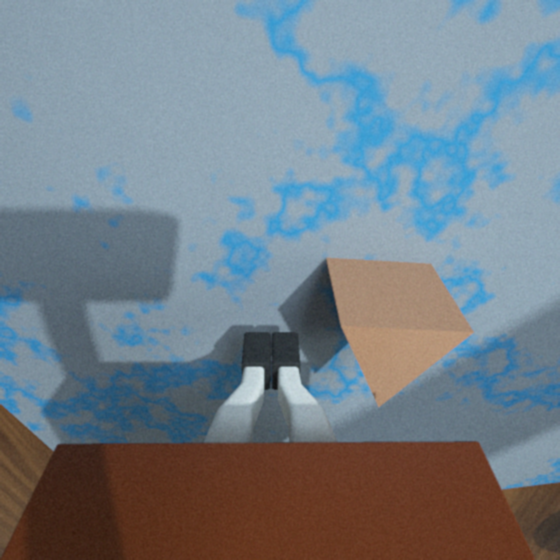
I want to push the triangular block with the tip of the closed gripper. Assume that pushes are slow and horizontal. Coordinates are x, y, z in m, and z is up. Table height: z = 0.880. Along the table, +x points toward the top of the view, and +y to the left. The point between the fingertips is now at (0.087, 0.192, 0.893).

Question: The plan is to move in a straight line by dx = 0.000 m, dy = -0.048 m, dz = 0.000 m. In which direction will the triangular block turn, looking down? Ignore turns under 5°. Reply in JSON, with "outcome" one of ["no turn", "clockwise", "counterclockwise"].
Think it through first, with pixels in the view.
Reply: The push goes from (271, 344) to (402, 344).
In the view, it goes mostly right.
The center of mass is at (383, 318). Projected to the push's height, it's at (379, 310).
The push's line passes below the center of mass.
Pushing right, below the center of mass, turns it counterclockwise.
Answer: {"outcome": "counterclockwise"}

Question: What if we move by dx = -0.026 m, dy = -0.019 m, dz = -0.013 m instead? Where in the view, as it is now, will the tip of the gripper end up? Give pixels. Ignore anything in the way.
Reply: (314, 365)

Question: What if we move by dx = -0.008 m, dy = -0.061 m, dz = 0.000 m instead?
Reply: (432, 357)

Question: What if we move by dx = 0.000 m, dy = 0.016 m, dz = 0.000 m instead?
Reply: (226, 345)

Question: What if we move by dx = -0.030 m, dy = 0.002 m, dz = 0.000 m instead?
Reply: (267, 396)
